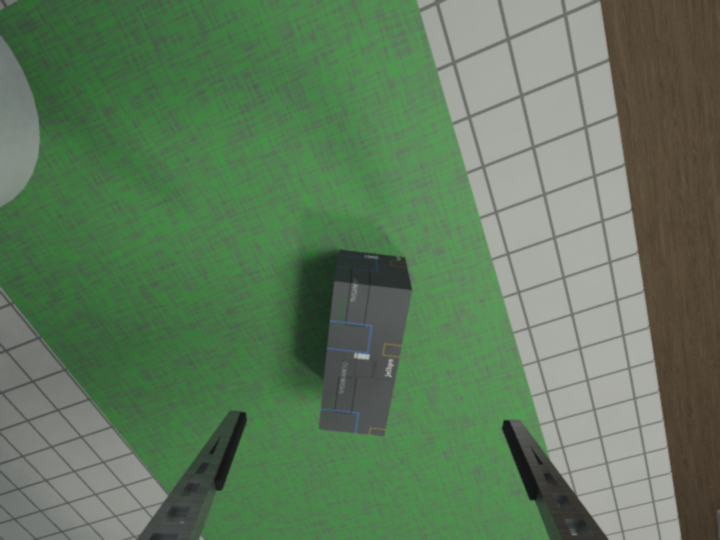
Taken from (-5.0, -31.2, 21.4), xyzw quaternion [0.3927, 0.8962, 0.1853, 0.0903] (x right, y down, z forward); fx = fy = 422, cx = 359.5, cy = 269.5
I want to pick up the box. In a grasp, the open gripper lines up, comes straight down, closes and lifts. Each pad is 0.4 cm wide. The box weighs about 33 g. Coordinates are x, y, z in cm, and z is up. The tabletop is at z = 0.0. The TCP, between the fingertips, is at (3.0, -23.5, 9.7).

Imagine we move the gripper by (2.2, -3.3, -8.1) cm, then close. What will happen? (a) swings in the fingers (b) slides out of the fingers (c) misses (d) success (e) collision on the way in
e

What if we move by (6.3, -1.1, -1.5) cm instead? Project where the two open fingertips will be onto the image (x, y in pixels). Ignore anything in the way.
(147, 460) and (360, 466)

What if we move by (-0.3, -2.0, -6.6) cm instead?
(251, 293) and (440, 298)
